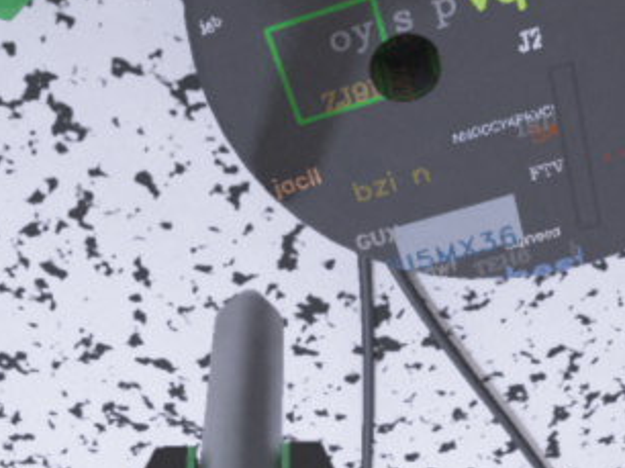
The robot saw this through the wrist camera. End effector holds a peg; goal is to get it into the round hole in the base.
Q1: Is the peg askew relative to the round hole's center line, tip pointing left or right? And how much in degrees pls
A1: Right, 0.5°
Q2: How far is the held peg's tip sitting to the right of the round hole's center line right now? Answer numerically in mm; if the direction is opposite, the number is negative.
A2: -28.4
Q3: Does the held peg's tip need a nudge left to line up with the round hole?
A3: No
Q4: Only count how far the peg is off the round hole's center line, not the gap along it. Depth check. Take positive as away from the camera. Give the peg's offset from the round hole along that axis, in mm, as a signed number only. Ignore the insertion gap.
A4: +34.0
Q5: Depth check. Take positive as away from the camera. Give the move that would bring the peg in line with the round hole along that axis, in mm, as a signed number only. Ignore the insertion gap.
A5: -34.0
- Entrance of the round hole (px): (405, 68)
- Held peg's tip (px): (250, 300)
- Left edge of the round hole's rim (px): (369, 71)
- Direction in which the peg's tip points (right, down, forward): [-0.02, -0.59, 0.81]
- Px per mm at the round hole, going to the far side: 5.9
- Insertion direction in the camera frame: [-0.03, -0.59, 0.81]
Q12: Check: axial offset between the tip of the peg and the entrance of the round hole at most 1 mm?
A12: No
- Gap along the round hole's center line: 12.8 mm
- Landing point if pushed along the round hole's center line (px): (252, 257)
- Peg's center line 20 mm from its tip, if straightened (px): (247, 378)
